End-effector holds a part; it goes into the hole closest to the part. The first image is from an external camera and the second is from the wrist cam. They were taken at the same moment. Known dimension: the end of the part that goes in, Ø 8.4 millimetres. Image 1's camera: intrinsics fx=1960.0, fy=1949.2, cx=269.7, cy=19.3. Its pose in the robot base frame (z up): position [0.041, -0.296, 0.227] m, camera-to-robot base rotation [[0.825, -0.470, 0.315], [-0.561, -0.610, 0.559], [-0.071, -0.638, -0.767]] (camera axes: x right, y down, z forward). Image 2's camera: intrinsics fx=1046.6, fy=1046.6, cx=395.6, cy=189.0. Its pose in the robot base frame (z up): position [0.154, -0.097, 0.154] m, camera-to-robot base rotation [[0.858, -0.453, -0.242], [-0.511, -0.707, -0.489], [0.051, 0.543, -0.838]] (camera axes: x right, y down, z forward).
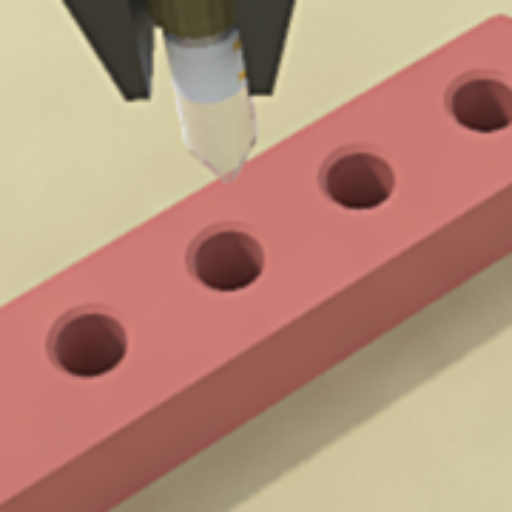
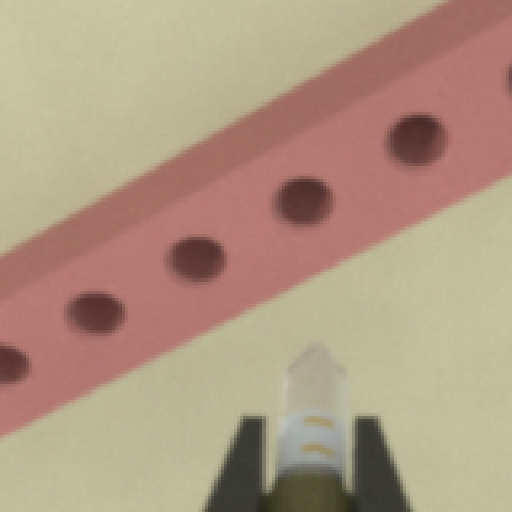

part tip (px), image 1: (228, 175)
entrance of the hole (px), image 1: (228, 256)
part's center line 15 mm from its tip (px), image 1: (213, 90)
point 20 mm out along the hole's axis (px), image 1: (214, 166)
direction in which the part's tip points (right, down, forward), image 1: [0.10, 0.68, 0.73]
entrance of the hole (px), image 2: (305, 205)
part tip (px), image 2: (317, 347)
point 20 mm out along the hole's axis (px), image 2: (302, 284)
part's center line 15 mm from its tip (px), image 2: (313, 421)
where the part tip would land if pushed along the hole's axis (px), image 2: (319, 236)
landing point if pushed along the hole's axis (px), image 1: (246, 296)
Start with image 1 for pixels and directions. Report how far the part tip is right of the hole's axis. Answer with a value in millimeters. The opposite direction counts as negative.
+1.5
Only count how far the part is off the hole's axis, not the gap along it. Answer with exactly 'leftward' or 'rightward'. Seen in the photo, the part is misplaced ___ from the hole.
rightward
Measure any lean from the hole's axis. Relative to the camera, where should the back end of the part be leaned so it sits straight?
Toward the camera
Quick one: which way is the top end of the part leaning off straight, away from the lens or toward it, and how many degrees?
Away from the lens, 4°
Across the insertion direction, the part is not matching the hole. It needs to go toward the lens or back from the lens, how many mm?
Back from the lens, 6.2 mm.
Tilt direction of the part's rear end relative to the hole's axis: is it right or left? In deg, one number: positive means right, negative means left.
-1
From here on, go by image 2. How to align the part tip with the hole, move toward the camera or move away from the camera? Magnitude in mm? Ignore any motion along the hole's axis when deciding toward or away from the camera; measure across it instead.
5.9 mm toward
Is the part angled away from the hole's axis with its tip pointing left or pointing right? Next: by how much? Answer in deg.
1 deg right
